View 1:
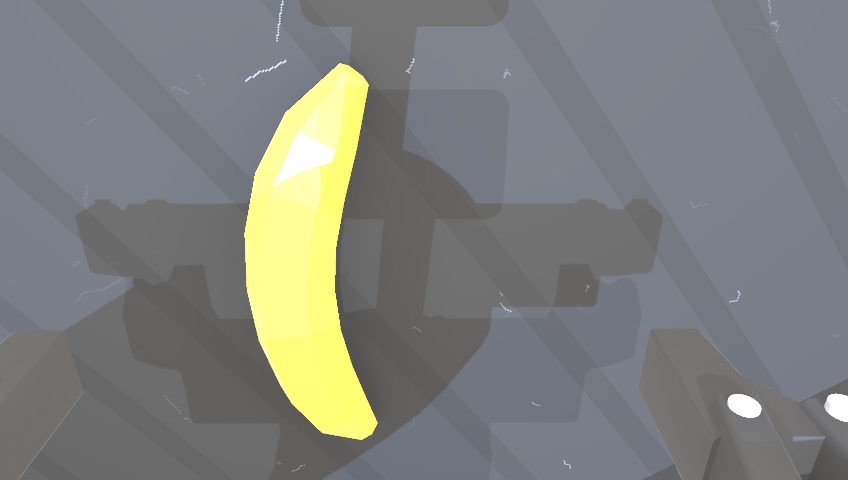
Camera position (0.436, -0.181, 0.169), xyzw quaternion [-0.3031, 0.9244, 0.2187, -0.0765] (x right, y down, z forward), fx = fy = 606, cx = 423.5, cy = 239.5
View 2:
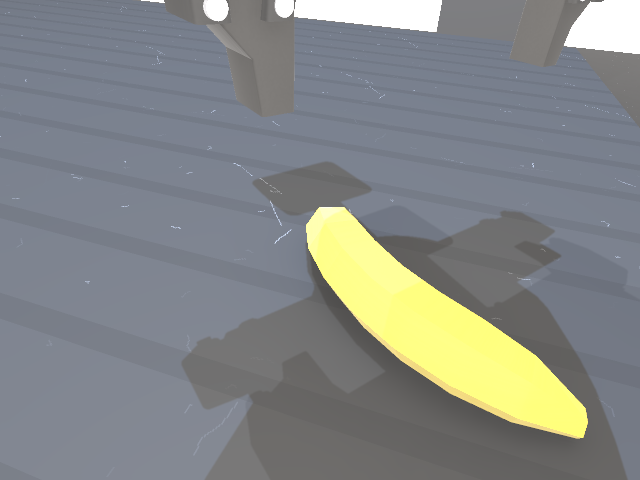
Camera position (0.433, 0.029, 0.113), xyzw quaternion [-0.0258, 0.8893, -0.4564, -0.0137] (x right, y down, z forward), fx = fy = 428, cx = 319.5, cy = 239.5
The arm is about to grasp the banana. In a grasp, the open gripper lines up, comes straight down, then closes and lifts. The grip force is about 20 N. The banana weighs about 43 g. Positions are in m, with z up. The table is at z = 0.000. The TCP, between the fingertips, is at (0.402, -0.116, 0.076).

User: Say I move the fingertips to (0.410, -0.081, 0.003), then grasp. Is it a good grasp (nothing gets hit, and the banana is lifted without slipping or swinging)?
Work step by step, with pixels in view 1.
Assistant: Open fingertips: (123, 276) and (469, 275)
Their height above the table: 0.003 m
Way in: clear.
The fingers overlap it by 0.020 m from their tips.
Width at the pads: 0.026 m
Once gripped, the pads press on it head-on.
Weight: about 43 g
Center of mass: (307, 288), 0.005 m horizontally from the middle of where it's gripped
The pads can hold that.
Answer: Yes.

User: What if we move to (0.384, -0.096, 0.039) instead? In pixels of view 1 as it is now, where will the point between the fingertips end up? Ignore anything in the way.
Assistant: (387, 351)

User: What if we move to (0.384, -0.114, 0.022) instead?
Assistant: (424, 273)

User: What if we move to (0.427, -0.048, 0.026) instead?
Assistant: (173, 362)

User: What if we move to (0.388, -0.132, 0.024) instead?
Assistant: (454, 220)

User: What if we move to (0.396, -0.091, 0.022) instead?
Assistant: (345, 309)

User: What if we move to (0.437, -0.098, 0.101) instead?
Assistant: (83, 431)

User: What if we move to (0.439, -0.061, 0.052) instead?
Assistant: (114, 374)
